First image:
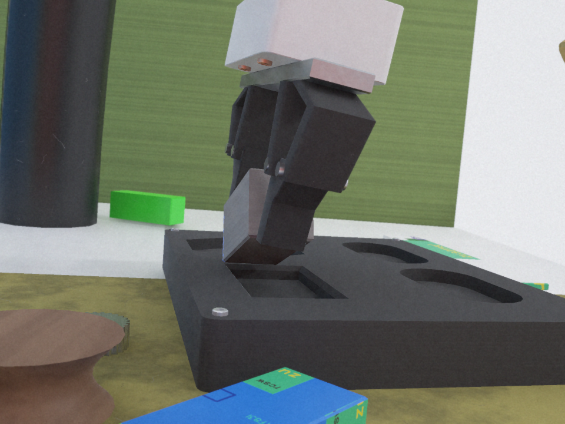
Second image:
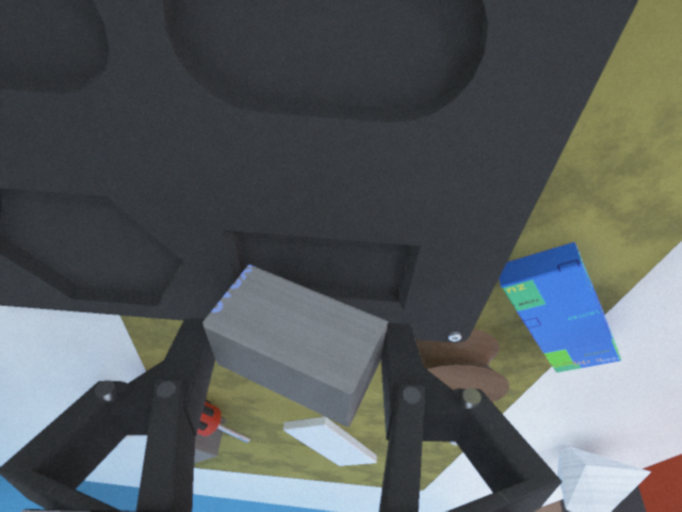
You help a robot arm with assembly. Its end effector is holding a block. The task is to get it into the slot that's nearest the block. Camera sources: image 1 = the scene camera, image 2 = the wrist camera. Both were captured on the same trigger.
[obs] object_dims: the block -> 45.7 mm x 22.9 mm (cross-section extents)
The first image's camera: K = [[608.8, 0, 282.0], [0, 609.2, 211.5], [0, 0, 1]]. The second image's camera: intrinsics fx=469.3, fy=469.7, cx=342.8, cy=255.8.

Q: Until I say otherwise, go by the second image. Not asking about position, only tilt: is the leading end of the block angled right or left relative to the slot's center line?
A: Right
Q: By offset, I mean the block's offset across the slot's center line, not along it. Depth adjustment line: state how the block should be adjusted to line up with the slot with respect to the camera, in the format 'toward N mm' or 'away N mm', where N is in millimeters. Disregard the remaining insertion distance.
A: toward 7 mm
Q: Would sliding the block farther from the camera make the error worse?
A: Yes
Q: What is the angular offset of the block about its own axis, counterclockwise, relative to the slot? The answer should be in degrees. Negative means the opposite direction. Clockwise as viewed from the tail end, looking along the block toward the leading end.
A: 1
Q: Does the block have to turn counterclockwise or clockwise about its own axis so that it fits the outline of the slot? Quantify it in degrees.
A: 1° clockwise
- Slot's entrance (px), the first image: [280, 279]
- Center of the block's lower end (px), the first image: [264, 252]
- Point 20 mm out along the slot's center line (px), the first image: [284, 226]
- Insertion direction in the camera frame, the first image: [-0.08, 0.99, 0.09]
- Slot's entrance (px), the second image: [321, 273]
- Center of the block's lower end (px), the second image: [316, 312]
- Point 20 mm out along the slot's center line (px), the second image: [314, 329]
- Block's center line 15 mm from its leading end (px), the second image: [293, 350]
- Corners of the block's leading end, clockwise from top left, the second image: [252, 265], [386, 320], [379, 357], [259, 305]
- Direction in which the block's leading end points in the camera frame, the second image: [0.43, -0.68, 0.60]
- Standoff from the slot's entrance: 10 mm
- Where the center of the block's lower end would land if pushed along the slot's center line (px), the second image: [320, 286]
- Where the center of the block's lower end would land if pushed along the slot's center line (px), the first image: [262, 278]
